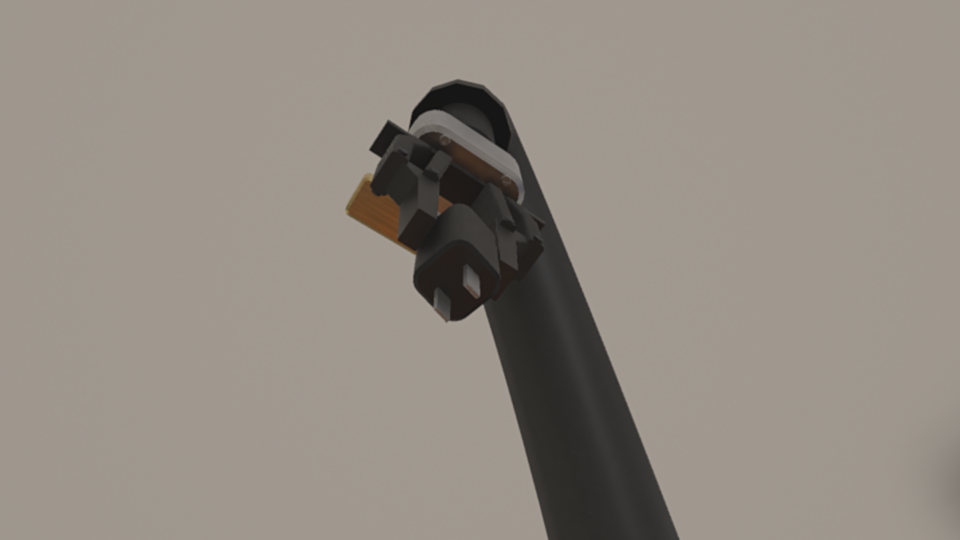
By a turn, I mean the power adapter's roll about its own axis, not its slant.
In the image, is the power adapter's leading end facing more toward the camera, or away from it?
toward
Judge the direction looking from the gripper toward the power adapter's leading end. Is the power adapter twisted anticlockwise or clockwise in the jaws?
anticlockwise
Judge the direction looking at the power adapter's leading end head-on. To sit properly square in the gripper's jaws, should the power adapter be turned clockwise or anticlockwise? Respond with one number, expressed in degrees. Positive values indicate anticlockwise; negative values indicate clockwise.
15
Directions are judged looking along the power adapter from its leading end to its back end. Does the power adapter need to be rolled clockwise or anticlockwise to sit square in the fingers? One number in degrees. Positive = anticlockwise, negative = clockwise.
15
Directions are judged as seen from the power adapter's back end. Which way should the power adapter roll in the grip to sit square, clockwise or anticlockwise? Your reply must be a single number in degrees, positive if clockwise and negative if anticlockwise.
15
